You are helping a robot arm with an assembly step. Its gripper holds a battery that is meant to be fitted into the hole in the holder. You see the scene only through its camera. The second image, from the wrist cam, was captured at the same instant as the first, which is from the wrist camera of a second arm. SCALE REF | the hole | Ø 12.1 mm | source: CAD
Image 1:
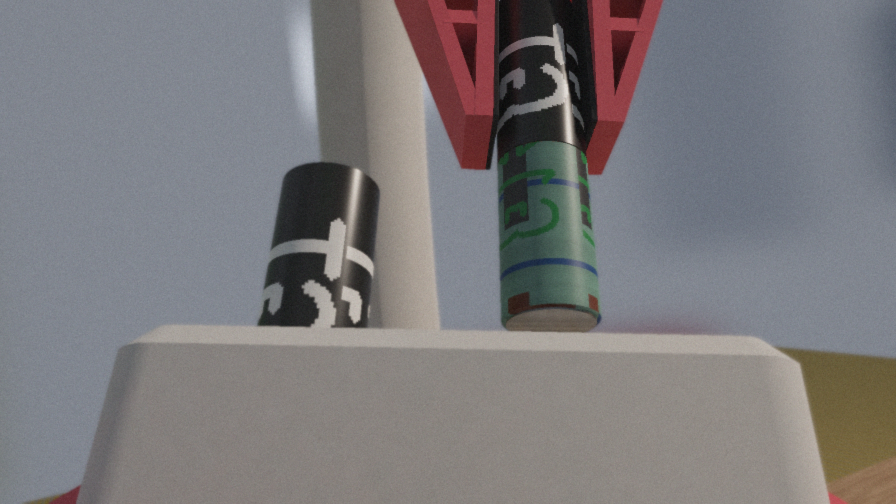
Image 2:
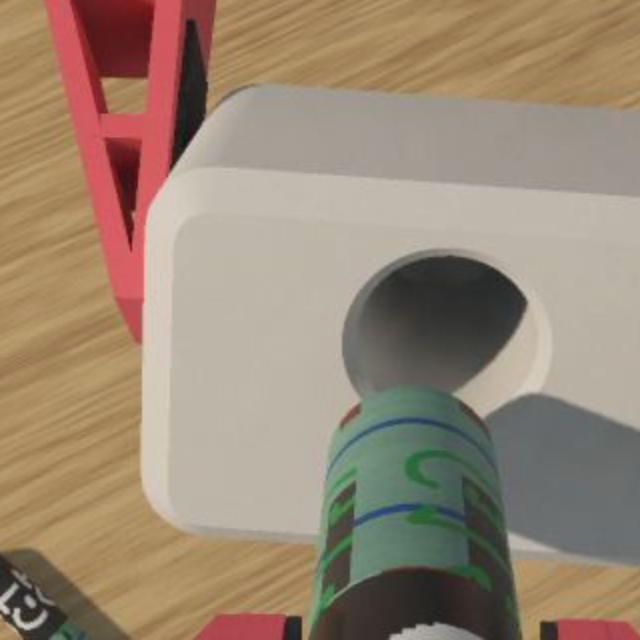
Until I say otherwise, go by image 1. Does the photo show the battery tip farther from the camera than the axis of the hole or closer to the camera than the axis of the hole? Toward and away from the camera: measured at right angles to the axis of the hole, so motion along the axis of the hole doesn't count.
Farther
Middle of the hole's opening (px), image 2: (446, 346)
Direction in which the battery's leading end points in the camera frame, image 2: [0.00, -0.25, 0.97]
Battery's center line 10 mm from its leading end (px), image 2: (413, 550)
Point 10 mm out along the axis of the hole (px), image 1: (536, 264)
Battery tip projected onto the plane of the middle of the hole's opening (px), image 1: (553, 377)
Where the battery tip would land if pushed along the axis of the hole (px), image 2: (412, 417)
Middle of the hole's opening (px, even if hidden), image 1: (539, 361)
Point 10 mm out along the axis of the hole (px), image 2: (449, 419)
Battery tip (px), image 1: (550, 324)
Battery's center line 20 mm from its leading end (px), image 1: (541, 163)

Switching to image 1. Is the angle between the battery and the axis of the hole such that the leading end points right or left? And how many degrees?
1° right

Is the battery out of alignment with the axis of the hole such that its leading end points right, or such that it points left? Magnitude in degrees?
1° right
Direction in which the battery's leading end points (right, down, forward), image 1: [-0.01, 0.90, -0.43]
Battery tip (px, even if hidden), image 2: (411, 460)

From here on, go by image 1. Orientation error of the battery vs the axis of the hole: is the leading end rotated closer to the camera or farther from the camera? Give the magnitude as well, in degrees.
1° farther

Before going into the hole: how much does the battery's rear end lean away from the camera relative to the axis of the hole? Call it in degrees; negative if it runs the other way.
-1
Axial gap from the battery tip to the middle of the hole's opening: 6 mm
